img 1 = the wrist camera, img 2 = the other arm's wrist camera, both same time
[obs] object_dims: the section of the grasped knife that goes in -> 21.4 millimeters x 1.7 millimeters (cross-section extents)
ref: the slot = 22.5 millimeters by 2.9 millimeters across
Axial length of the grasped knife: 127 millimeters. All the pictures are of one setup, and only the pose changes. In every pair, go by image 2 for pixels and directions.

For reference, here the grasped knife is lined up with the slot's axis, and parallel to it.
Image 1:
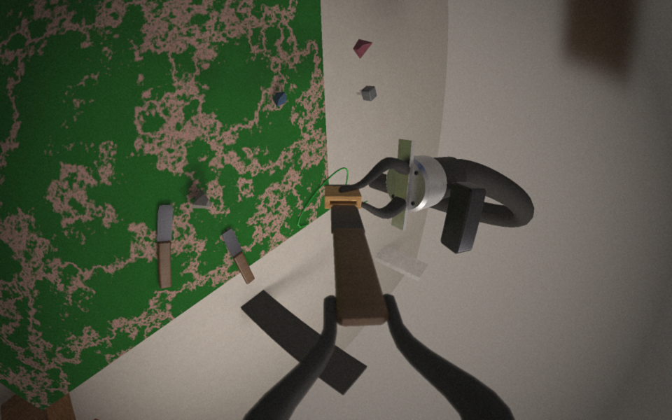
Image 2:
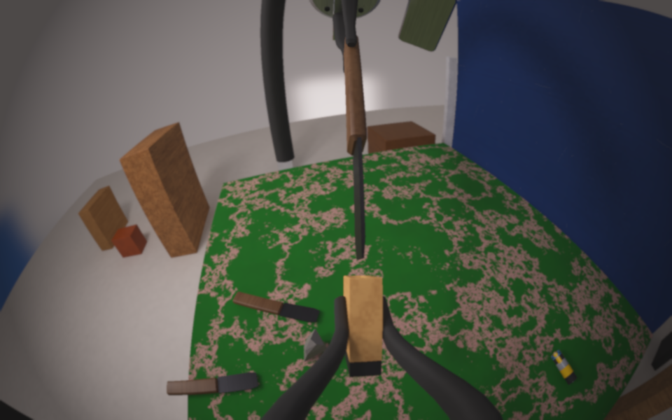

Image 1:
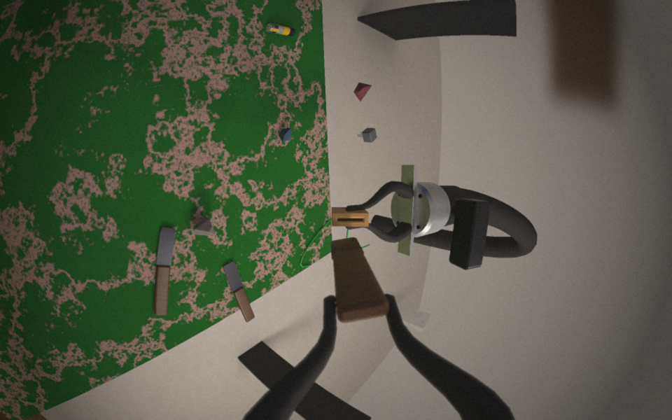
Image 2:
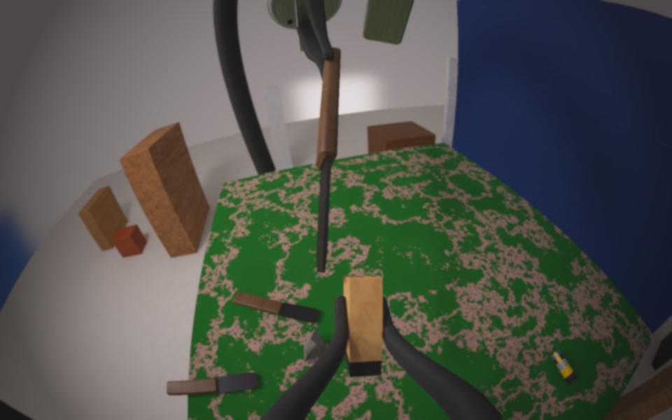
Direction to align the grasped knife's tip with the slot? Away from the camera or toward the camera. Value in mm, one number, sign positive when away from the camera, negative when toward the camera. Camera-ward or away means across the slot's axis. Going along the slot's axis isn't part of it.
-5.3

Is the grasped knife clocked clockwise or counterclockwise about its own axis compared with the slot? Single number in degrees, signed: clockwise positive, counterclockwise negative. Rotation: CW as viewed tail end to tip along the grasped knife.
-10

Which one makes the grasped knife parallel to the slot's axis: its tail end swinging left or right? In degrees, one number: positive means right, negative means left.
-2

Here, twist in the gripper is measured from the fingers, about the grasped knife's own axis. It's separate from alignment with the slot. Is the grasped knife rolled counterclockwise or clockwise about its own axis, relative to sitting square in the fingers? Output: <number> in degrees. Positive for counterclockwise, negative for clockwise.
10

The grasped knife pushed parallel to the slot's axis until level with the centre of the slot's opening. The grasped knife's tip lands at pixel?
(320, 276)

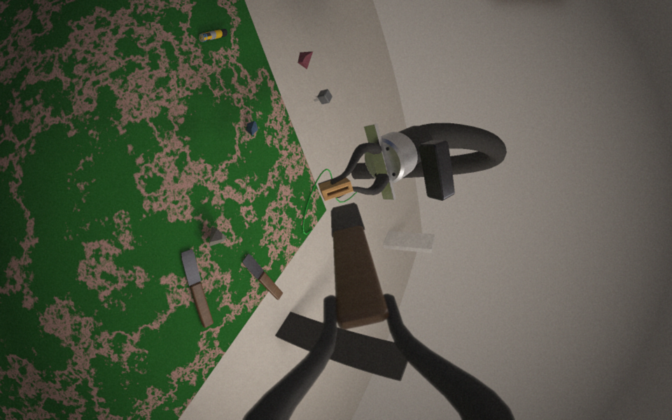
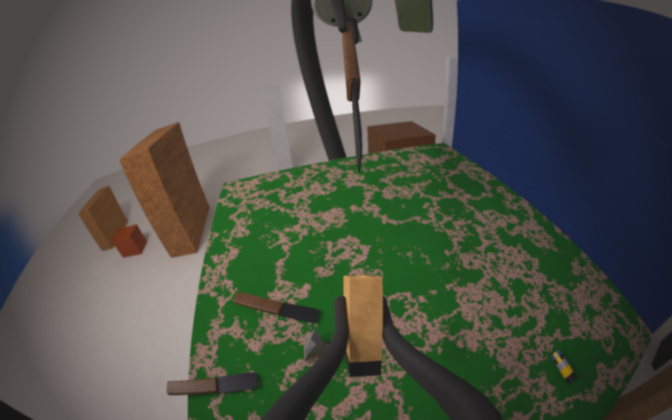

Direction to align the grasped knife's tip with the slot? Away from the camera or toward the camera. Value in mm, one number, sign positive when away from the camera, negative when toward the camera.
-4.4

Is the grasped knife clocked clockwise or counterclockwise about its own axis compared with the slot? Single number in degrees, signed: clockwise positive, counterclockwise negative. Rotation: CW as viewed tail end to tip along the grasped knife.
3

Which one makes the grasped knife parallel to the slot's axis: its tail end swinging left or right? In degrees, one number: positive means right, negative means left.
2

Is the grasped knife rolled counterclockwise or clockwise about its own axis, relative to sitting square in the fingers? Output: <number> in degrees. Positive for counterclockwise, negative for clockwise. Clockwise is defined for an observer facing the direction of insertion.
15

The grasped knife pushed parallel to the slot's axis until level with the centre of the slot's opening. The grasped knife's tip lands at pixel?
(363, 276)

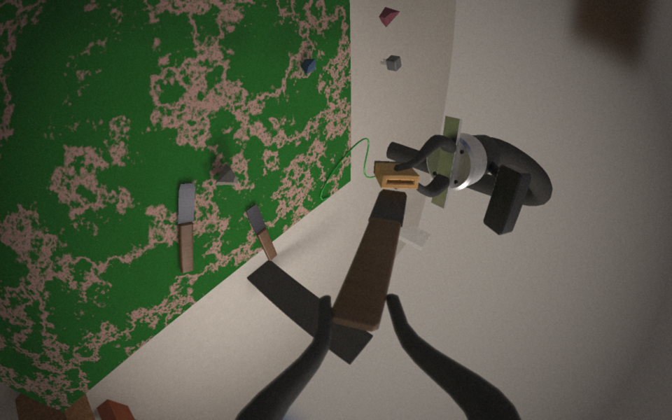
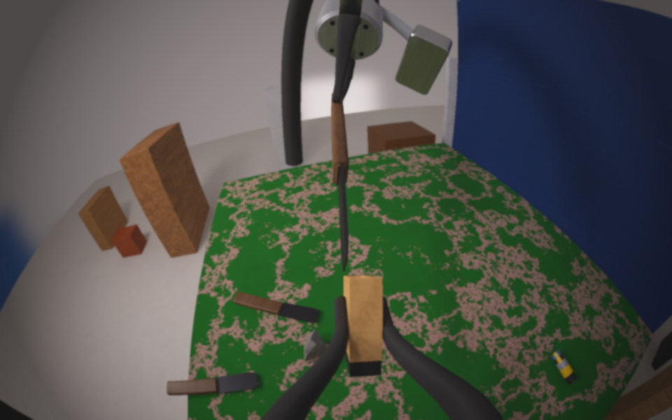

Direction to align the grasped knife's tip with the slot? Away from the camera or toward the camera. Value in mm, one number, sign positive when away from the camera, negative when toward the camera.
-5.3

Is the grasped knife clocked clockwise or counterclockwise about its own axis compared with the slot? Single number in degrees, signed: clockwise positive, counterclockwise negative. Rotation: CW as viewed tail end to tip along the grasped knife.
-1

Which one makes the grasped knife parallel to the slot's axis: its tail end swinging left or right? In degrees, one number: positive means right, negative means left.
3

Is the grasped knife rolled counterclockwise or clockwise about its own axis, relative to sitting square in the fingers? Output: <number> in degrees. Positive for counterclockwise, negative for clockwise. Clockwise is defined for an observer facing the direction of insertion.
1

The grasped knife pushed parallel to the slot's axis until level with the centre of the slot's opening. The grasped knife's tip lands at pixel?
(345, 276)

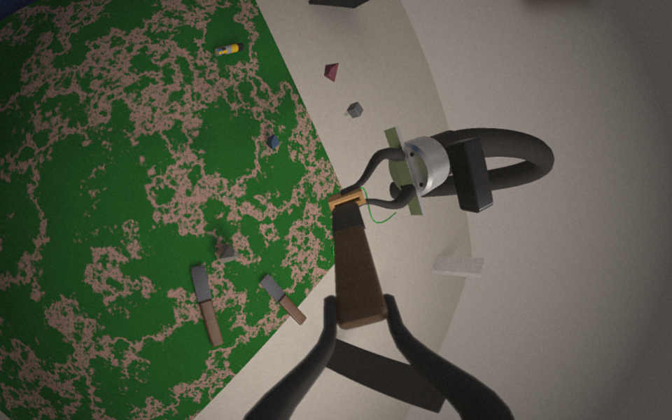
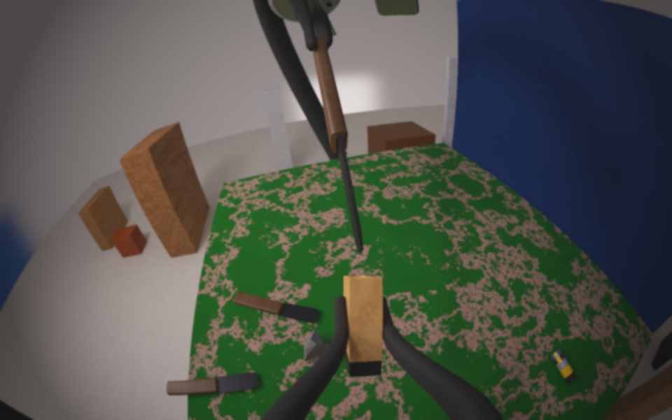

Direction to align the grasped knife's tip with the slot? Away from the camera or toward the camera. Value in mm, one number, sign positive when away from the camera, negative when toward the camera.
-2.1

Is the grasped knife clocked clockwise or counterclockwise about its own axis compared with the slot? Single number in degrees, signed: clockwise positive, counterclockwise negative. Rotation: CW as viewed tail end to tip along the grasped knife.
2

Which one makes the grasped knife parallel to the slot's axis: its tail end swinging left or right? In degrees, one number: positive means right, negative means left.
9

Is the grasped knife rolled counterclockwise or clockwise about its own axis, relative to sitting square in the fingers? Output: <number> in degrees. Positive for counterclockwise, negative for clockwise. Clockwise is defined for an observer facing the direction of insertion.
19

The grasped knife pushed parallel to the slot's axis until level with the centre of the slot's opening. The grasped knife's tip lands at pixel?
(360, 276)

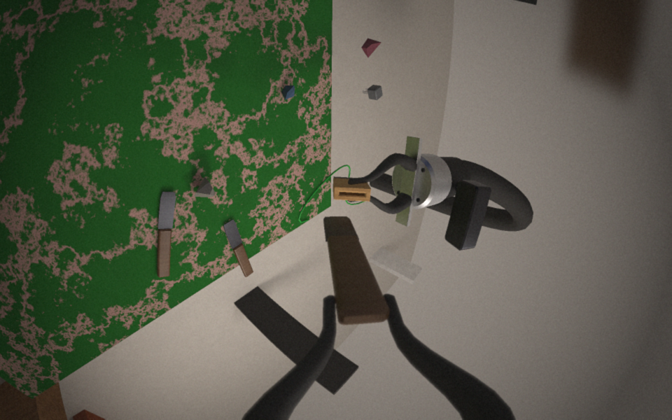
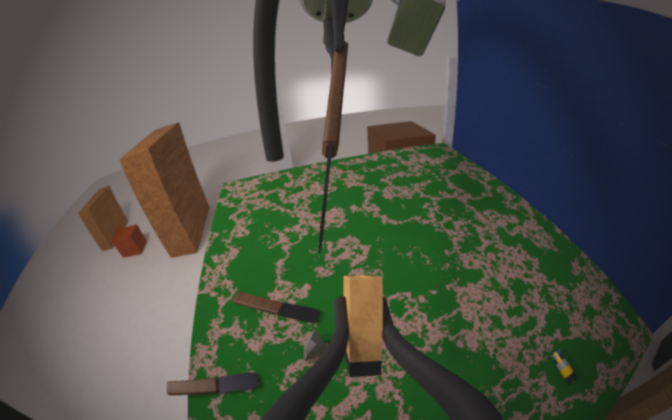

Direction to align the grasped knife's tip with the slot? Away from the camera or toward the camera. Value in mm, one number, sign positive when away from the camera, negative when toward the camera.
-12.4

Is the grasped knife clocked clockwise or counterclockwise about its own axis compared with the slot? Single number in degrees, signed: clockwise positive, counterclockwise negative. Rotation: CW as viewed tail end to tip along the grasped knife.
-3

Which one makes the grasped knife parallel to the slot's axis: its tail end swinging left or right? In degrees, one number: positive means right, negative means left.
-5

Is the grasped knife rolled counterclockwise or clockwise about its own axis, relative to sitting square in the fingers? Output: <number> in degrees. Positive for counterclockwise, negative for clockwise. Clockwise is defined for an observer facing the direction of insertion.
0

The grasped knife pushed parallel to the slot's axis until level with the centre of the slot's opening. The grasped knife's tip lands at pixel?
(319, 275)
